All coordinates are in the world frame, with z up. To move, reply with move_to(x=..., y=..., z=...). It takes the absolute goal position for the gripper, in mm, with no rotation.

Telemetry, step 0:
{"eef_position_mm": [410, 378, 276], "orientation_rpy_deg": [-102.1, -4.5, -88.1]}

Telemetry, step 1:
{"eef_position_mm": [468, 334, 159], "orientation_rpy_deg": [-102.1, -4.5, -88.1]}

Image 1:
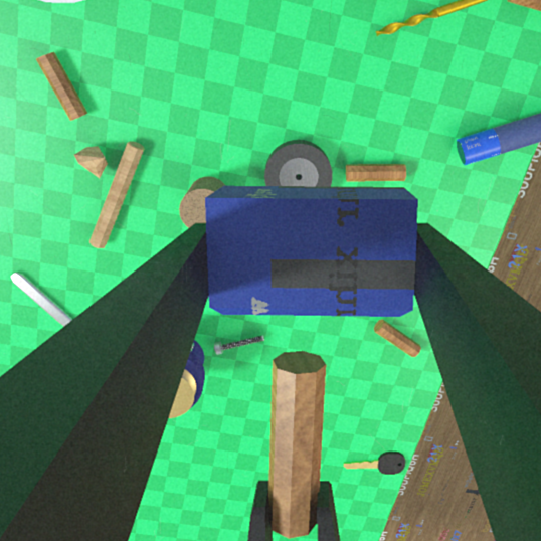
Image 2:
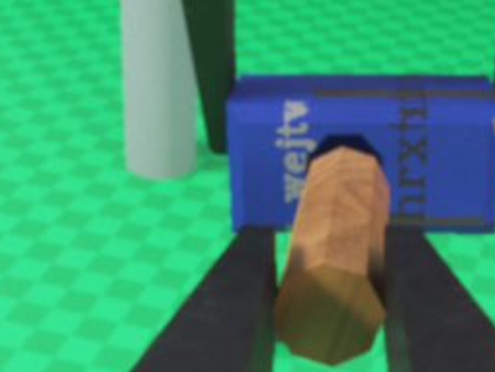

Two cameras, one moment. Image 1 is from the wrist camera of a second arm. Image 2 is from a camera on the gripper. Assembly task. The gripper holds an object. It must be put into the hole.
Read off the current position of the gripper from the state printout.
[468, 334, 159]

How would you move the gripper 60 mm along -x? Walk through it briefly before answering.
Now at [468, 334, 159]
Move by [-60, 0, 0]
x: 468 - 60 = 408
y: 334 + 0 = 334
z: 159 + 0 = 159
Final answer: move_to(x=408, y=334, z=159)

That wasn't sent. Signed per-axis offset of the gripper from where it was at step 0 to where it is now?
[58, -44, -117]
